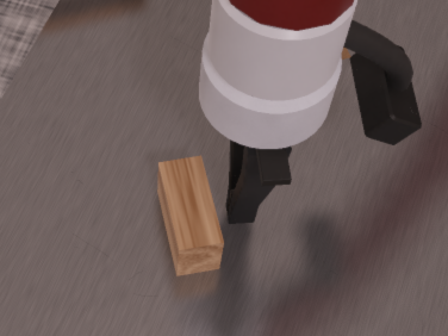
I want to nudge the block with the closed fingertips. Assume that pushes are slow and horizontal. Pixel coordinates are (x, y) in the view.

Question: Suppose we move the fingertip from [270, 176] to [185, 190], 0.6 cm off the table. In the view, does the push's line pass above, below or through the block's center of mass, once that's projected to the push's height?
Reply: Above it

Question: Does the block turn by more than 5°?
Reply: Yes.
